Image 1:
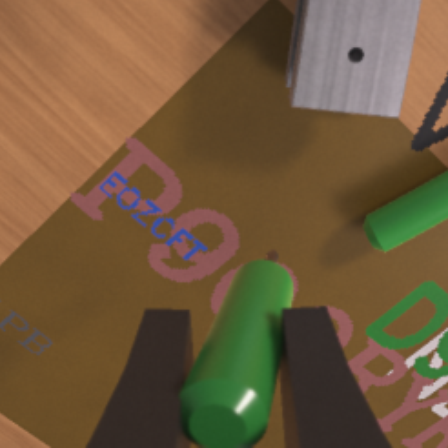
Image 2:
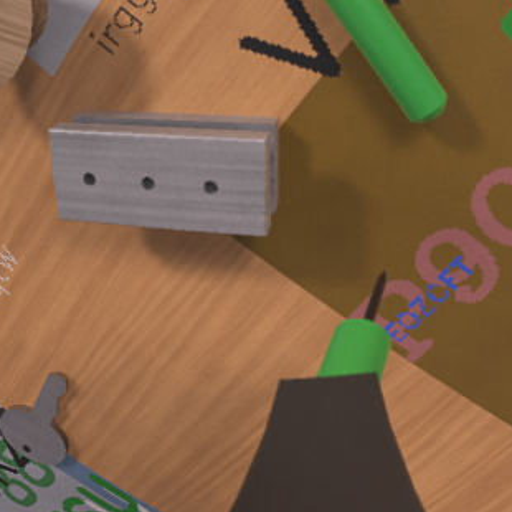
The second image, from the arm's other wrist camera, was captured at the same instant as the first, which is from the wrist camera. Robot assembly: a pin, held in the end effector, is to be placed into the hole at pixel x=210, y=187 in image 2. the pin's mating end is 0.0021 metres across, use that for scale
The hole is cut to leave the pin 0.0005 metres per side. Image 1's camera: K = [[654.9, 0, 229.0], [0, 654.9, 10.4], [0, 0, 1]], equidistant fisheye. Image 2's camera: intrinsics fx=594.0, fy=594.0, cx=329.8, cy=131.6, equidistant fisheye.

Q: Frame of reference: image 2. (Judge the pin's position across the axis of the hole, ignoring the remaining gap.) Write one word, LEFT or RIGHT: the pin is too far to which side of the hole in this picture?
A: RIGHT
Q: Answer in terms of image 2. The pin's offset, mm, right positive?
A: 38.1 mm
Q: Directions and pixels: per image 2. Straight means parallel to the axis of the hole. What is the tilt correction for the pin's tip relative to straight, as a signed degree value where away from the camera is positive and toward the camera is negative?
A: +12°
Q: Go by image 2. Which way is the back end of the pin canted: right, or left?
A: It's canted left.
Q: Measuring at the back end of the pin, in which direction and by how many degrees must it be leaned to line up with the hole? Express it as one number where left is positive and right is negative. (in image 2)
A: -10°
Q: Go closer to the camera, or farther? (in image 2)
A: Closer.
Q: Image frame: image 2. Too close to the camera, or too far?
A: Too far.
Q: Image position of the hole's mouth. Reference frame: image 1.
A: (356, 55)
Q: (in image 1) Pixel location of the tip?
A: (273, 250)
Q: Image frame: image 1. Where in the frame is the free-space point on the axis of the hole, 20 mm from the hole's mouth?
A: (376, 87)
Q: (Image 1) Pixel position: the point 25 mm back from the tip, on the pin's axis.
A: (258, 300)
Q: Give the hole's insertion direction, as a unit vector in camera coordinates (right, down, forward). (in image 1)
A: [0.02, -0.20, 0.98]
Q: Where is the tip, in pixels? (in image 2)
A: (384, 270)
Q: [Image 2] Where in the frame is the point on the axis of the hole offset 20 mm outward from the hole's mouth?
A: (184, 227)
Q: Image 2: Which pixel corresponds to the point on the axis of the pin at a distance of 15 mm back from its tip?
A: (368, 321)
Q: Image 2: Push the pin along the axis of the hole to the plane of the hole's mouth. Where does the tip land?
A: (383, 243)
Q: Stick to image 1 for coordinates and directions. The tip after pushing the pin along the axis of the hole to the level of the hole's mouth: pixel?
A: (271, 220)
